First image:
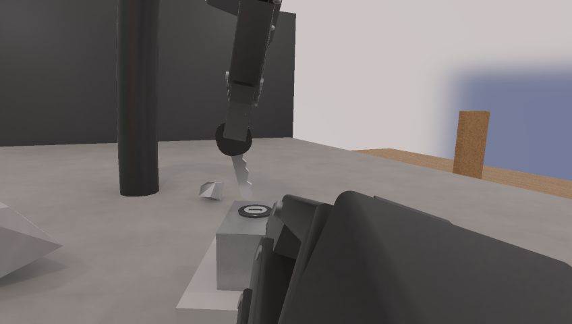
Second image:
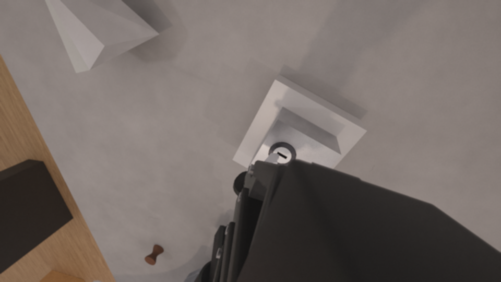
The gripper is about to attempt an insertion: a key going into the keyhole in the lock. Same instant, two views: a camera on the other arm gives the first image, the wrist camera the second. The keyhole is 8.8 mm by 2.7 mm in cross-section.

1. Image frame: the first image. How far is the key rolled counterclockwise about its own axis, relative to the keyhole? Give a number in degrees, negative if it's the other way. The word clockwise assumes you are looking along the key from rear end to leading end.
9
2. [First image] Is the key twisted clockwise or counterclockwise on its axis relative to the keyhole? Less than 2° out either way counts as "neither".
Counterclockwise
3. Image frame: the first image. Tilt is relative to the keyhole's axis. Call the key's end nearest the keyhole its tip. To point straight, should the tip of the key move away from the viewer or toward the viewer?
toward
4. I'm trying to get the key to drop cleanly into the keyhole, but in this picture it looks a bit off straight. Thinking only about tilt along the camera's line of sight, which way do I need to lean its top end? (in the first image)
Away from the camera
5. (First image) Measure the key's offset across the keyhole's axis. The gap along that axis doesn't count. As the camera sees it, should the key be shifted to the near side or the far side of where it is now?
the near side
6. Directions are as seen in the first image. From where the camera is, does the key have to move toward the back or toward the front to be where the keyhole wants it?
front
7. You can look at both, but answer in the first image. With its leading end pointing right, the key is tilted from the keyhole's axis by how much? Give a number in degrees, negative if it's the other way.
13
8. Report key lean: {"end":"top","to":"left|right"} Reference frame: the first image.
{"end":"top","to":"left"}
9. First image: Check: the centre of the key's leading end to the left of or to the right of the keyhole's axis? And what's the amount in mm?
Left, 4.2 mm
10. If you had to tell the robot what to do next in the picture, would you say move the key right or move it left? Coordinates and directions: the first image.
I'd say move it right.
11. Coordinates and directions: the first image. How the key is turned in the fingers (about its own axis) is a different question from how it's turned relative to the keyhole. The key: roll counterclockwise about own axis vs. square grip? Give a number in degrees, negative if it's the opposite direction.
-4
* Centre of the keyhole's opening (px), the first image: [255, 209]
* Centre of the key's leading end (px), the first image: [248, 198]
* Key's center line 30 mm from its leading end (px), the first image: [237, 154]
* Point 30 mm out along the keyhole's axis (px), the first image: [255, 163]
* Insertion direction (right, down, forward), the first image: [-0.02, 0.98, 0.18]
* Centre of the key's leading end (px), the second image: [277, 155]
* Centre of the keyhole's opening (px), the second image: [281, 155]
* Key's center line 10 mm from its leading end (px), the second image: [271, 161]
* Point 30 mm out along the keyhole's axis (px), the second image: [276, 177]
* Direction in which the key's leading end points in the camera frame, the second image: [0.48, -0.42, 0.77]
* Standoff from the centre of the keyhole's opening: 6.6 mm
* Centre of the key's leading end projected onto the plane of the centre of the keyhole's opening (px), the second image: [278, 150]
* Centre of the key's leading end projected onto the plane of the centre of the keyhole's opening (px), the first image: [248, 208]
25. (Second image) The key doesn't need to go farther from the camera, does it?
Yes, it does.
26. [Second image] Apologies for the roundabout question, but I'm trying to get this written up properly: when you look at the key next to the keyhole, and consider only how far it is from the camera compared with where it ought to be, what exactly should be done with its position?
Move it farther from the camera
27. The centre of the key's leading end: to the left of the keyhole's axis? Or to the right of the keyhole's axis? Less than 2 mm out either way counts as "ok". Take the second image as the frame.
Left
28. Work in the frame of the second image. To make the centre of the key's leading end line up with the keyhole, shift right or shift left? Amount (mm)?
Right, 3.7 mm
